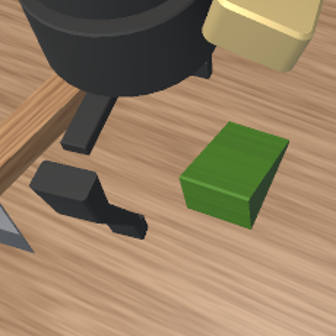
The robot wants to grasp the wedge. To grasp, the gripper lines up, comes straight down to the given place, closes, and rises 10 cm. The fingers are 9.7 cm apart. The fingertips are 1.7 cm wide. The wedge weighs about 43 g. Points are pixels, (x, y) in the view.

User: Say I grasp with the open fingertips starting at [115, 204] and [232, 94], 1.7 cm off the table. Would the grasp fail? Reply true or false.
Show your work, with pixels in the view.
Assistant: Way in: clear.
Between the pads: nothing. They close 0.5 cm to the side of it.
Answer: true
